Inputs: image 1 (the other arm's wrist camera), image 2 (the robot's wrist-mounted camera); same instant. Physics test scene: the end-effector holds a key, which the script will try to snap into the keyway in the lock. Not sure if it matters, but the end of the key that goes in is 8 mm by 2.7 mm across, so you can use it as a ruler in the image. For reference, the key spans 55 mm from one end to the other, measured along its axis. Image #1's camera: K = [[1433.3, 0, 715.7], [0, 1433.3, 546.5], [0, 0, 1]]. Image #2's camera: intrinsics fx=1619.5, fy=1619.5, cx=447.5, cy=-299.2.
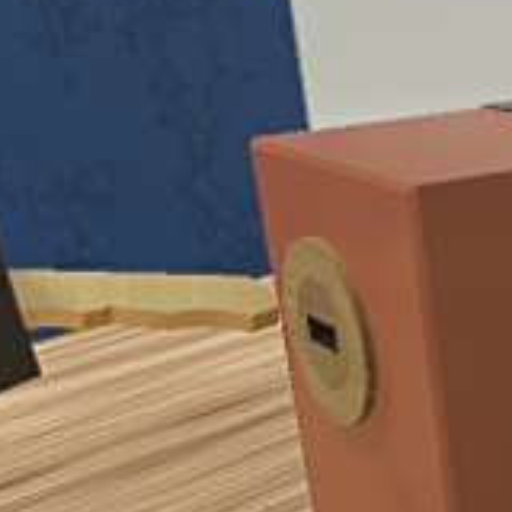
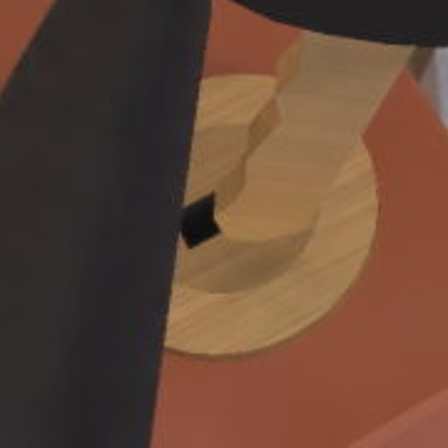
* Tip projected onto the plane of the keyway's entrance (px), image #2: [250, 251]
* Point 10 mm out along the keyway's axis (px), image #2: [215, 144]
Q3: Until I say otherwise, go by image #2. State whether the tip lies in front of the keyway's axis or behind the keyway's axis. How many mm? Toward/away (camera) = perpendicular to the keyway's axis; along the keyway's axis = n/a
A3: In front, 4.1 mm
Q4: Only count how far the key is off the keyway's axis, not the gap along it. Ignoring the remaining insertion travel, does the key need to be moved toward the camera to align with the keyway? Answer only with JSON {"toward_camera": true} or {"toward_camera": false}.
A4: {"toward_camera": false}
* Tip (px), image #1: [277, 309]
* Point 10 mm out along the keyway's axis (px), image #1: [242, 351]
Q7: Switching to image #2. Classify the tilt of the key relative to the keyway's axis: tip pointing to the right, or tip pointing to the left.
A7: Left
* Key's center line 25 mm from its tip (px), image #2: [334, 52]
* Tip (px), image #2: [243, 222]
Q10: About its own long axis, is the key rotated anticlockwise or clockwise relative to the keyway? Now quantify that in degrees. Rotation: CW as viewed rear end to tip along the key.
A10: Clockwise, 29°
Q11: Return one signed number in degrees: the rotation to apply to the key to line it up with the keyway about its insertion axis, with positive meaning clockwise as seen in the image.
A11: -29
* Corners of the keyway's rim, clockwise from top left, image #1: [306, 313], [335, 327], [339, 355], [310, 339]
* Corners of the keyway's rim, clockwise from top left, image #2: [170, 214], [270, 162], [289, 196], [188, 250]
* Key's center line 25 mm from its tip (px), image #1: [42, 304]
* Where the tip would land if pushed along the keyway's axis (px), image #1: [318, 300]
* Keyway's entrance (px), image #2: [230, 205]
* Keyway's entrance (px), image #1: [322, 333]
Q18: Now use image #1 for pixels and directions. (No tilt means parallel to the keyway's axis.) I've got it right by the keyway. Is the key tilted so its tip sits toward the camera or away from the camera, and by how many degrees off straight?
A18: Tip toward the camera, 14°
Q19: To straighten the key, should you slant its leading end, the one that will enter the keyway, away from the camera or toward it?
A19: away
